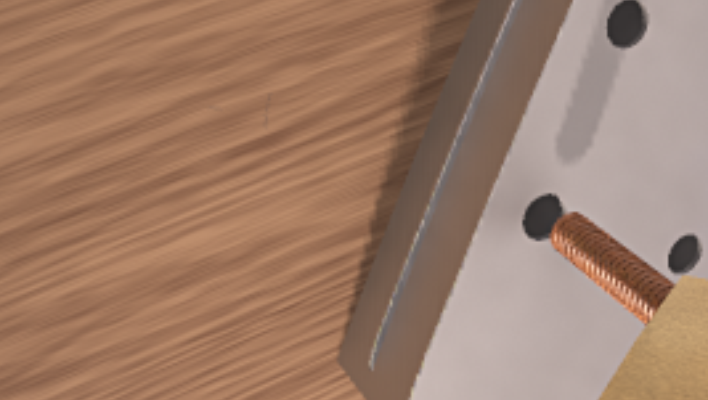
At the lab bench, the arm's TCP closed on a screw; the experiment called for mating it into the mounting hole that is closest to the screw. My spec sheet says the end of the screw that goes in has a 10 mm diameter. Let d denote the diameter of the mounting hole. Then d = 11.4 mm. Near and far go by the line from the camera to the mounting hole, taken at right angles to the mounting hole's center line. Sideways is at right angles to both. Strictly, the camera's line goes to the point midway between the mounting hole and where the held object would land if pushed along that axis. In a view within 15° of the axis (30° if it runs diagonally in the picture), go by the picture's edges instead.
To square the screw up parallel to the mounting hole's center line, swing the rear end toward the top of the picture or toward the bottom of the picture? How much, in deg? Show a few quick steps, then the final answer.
Tip at (568, 231)
30 mm back along its center line: (647, 294)
If it were straight, that would be at (650, 289)
The difference has a component of 5.9 px toward the bottom of the picture
At about 5.04 px/mm, that's 5.9 / 5.04 = 1.2 mm
Its rear end leans asin(1.2 / 30) = 2° that way, so its tip points toward the top of the picture
Final answer: up, 2 degrees
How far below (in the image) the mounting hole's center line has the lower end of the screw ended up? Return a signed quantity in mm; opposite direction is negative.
-0.5
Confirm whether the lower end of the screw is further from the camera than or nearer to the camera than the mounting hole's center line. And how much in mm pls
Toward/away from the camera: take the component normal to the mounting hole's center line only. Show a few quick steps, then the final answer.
Tip at (568, 231), mounting hole at (544, 217)
Gap along the axis ≈ 8.5 mm
Pushed straight in, it lands at (548, 217)
Its miss has a component of 2.7 px further from the camera
Scale that way ≈ 3.4 px/mm
Offset = 2.7 / 3.4 = 0.8 mm
Final answer: further, 0.8 mm
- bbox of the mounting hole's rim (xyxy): [522, 194, 565, 240]
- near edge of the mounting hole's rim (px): (528, 206)
